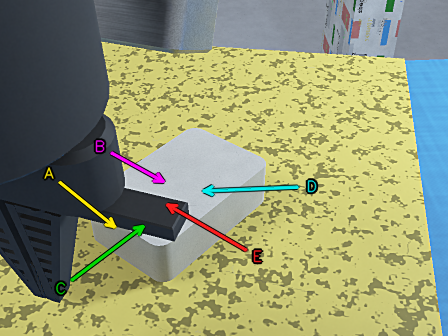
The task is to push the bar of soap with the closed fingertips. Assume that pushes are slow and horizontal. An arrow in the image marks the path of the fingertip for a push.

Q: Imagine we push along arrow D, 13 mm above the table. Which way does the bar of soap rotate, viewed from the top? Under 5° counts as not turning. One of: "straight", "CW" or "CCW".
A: CCW
